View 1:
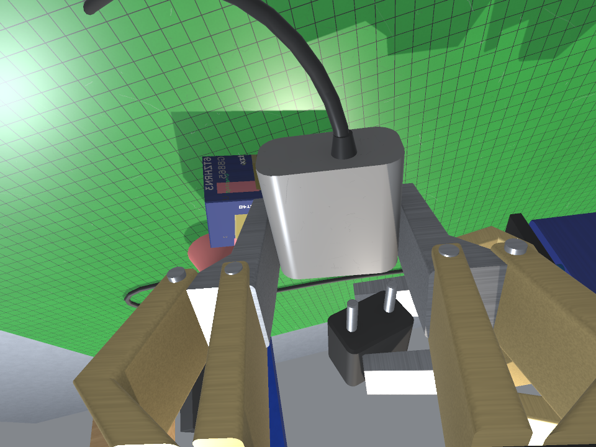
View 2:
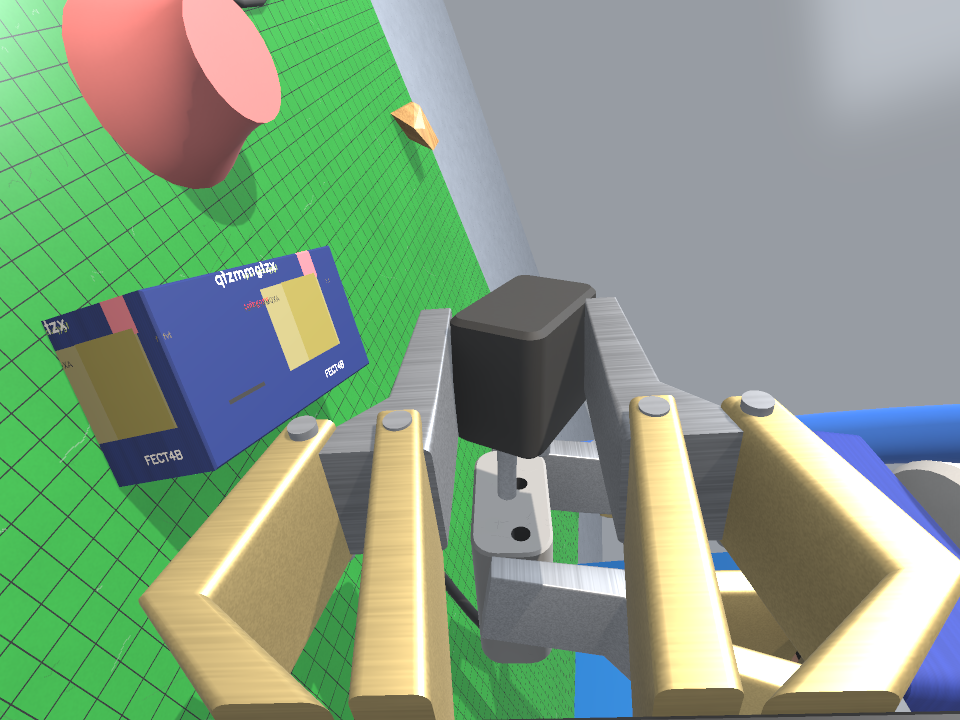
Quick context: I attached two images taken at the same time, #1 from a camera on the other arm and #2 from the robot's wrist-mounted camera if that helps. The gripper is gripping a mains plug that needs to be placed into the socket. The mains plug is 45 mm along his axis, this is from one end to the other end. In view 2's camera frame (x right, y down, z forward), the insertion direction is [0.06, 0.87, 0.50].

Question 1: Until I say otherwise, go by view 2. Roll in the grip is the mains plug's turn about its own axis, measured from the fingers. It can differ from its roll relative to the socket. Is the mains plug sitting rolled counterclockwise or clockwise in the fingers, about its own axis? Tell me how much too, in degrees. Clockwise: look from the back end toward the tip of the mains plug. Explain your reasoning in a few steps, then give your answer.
Across its tip, its midline runs from (517, 470) to (532, 475)
Square in the fingers, that would run from (516, 473) to (533, 473)
So it's rolled about 28° clockwise
=> 28° clockwise
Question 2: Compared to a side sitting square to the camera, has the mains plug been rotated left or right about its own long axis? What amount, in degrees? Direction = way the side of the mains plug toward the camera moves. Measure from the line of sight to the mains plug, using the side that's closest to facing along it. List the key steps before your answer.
Across its tip, its midline runs from (517, 470) to (532, 475)
Square to the camera, that would run from (516, 473) to (533, 473)
So it's rolled about 26° left
=> 26° left
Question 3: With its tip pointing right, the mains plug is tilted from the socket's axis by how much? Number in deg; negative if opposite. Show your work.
Tip at (525, 473)
30 mm back along its center line: (526, 363)
If it were straight, that would be at (521, 368)
The difference has a component of 4.8 px right
At about 4.55 px/mm, that's 4.8 / 4.55 = 1.1 mm
Its back end leans asin(1.1 / 30) = 2° that way, so its tip points left
=> -2
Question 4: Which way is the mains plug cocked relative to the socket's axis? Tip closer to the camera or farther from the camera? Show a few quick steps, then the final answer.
If it were straight, the mains plug would be seen about 49° from end-on
It's seen about 53° from end-on
Its back end leans 53 - 49 = 4° farther from the camera, so its tip points closer to the camera
=> closer
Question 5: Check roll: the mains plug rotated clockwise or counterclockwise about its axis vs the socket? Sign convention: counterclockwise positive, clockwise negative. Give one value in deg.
-28
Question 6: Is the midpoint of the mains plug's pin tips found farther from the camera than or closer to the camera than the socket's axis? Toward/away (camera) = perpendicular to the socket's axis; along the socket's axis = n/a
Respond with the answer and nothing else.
closer
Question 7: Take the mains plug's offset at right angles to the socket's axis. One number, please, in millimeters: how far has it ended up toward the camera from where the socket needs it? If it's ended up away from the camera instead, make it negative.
+7.9 mm
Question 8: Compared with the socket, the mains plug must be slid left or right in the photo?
Left
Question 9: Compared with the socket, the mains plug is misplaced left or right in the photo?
Right
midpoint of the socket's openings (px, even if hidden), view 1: (350, 258)
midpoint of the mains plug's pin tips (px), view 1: (373, 293)
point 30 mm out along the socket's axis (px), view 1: (353, 307)
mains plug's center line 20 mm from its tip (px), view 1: (370, 323)
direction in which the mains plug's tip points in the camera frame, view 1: [-0.07, -0.77, -0.63]
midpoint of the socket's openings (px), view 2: (519, 507)
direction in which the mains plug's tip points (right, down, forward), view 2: [0.03, 0.90, 0.44]
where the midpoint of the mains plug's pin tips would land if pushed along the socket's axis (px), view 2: (526, 529)
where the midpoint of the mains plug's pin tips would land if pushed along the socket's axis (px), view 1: (373, 260)
